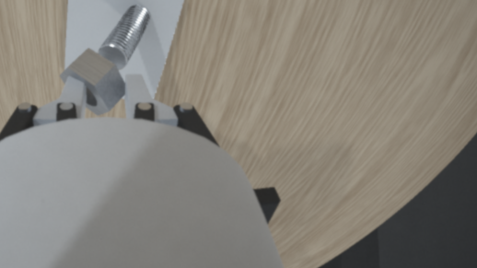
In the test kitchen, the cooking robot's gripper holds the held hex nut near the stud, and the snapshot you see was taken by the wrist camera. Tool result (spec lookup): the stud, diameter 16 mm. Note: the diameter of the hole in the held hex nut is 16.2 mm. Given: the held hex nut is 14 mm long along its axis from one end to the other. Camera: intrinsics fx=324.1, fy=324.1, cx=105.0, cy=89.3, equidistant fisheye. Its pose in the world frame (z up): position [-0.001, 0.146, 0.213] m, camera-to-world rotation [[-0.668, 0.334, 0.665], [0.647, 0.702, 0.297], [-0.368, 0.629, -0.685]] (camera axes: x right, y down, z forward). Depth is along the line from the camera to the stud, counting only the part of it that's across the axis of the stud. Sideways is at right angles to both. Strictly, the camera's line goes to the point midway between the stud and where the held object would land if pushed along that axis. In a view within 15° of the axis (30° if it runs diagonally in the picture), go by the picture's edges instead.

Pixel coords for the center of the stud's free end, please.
[111, 58]
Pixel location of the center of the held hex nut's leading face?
[103, 72]
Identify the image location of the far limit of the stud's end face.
[106, 67]
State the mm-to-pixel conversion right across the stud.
2.0
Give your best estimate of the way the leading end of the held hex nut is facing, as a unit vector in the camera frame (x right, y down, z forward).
[0.64, -0.66, 0.39]
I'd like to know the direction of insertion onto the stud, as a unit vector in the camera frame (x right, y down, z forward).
[0.37, -0.63, 0.69]
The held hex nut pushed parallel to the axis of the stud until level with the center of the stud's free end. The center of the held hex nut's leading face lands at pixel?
[113, 56]
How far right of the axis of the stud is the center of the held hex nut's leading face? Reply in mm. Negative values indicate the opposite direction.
0
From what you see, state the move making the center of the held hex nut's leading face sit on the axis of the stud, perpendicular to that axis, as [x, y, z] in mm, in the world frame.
[1.9, 0.5, 0.0]
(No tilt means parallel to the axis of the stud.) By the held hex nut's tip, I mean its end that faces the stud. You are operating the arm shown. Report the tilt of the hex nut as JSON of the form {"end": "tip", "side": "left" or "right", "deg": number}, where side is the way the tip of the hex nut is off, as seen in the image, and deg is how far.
{"end": "tip", "side": "right", "deg": 12}
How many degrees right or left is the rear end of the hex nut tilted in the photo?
12° left.
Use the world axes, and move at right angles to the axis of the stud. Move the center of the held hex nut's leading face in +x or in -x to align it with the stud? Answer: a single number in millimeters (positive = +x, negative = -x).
2
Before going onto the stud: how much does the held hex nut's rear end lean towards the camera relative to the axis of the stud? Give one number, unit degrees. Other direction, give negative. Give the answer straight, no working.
-20
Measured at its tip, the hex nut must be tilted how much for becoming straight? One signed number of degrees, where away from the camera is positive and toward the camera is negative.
+20°
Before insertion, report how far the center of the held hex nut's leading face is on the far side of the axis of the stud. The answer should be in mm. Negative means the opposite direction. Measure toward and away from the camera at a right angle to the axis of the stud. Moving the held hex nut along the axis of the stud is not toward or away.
-2
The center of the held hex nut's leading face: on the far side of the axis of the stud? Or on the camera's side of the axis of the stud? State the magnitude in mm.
2 mm to the camera's side
